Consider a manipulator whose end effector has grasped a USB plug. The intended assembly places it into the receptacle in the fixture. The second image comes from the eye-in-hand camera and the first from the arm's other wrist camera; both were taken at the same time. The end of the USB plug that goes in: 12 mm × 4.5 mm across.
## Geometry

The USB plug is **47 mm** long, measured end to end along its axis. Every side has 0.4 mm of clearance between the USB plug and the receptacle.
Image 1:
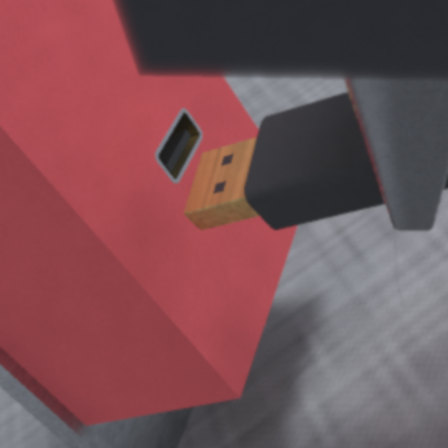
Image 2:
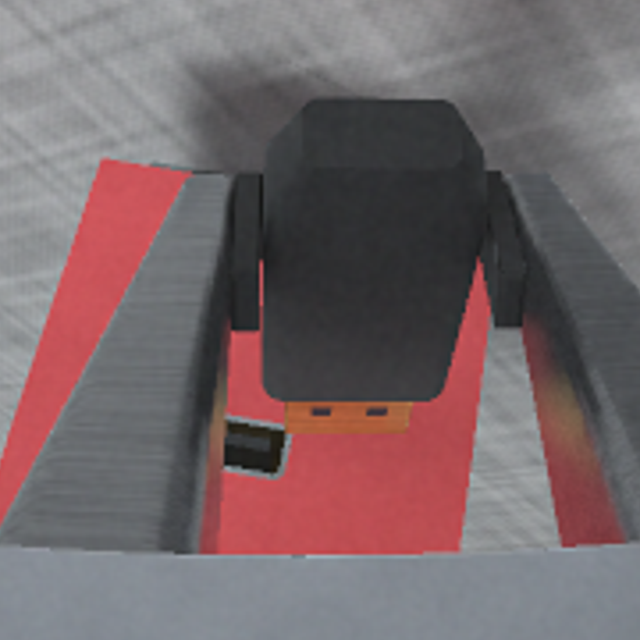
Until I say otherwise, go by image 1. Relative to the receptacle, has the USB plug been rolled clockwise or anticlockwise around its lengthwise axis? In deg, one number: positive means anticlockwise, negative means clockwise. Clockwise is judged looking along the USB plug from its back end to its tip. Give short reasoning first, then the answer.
Across its tip, its midline runs from (191, 182) to (209, 200)
Matched to the receptacle, that would run from (192, 180) to (208, 202)
So it's rolled about 10° anticlockwise
=> 10

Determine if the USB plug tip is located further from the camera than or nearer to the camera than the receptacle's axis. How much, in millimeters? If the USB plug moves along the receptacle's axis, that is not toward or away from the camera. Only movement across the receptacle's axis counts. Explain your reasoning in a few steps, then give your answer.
Image 1: tip at (200, 191), receptacle at (179, 144)
Image 2: tip at (345, 415), receptacle at (222, 442)
Let g be the gap along the axis, d the offset away from image 1's camera, and s the offset downward in image 1
s ≈ 7.9 mm
In image 1 it looks 0.6 mm out along the axis: 0.82 g + 0.57 d - 0.02 s = 0.6
In image 2 it looks 12.3 mm across the axis (right is positive): -0.68 d + 0.73 s = 12.3
Solving: g = 7.6 mm, d = -9.6 mm
=> 9.6 mm nearer

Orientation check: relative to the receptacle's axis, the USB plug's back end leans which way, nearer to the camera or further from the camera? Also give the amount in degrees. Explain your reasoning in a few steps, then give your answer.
If it were straight, the USB plug would be seen about 55° from end-on
It's seen about 55° from end-on
Its back end leans 55 - 55 = 0°
=> 0°
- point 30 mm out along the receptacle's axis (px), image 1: (340, 93)
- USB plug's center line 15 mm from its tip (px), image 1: (286, 168)
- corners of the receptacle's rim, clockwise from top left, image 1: (184, 110), (201, 133), (175, 181), (156, 156)
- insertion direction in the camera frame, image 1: [-0.90, 0.25, 0.34]
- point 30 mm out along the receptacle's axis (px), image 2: (209, 303)
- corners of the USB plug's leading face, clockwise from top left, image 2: (284, 394), (404, 394), (406, 435), (284, 434)
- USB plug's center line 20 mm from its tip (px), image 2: (358, 318)
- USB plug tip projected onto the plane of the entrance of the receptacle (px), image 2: (342, 445)
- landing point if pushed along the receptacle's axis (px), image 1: (159, 203)

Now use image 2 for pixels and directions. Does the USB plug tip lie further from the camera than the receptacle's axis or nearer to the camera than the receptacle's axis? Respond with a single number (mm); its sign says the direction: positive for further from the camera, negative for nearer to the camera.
-0.3
